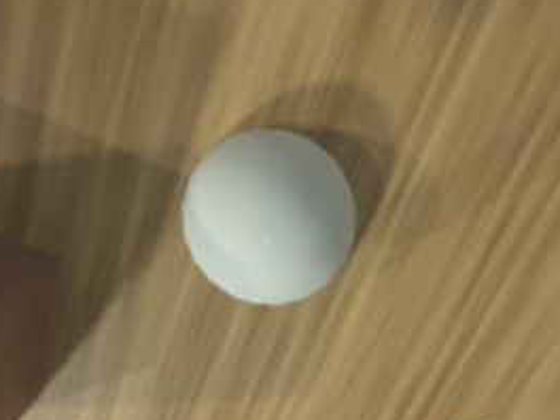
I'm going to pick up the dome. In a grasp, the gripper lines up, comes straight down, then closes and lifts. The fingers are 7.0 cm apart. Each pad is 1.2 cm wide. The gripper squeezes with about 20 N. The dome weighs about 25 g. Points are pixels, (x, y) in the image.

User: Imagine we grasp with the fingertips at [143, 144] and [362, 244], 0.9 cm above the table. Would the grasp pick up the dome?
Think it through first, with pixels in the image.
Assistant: Way in: clear.
The fingers overlap it by 1.9 cm from their tips.
Width at the pads: 5.0 cm
Once gripped, the pads press on it about 20° from head-on.
Weight: about 25 g
Center of mass: [267, 226], 0.7 cm horizontally from the middle of where it's gripped
The pads can hold that.
Answer: Yes.
